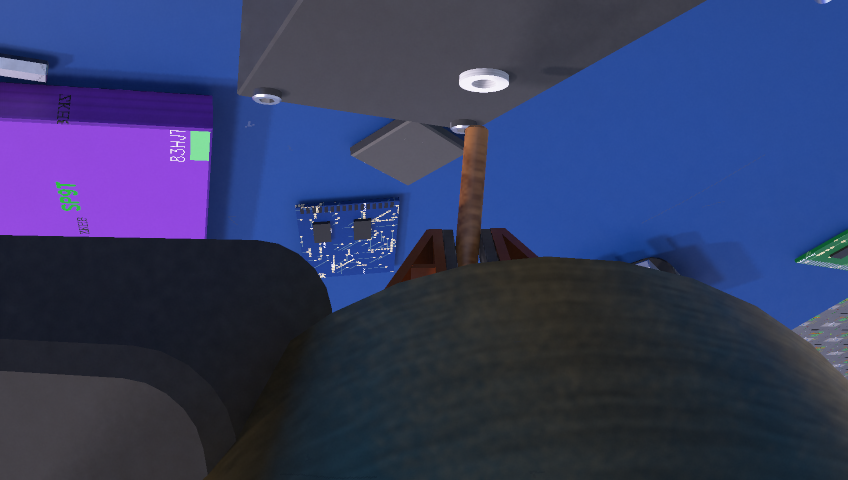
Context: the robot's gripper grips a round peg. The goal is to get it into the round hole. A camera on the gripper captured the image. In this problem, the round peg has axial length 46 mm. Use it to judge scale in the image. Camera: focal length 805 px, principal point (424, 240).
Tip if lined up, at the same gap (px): (483, 136)
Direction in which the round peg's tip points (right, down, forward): [0.09, -0.98, 0.16]
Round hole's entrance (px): (484, 83)
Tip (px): (477, 127)
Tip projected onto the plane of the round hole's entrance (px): (477, 73)
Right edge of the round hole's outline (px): (496, 83)
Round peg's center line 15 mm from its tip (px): (470, 203)
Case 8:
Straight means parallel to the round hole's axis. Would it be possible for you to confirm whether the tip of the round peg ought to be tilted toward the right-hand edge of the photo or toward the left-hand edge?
It ought to be tilted toward the left-hand edge.
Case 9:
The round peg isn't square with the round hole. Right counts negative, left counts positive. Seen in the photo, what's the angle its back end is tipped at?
4°
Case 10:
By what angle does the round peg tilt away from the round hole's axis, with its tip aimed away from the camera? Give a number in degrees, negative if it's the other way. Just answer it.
0
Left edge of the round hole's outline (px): (471, 84)
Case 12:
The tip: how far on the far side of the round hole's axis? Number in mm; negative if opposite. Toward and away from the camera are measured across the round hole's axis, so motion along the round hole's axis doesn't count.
-6.0
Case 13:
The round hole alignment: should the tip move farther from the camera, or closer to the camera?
Farther
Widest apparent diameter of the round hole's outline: 25 px
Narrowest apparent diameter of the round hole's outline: 9 px
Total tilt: 4 deg
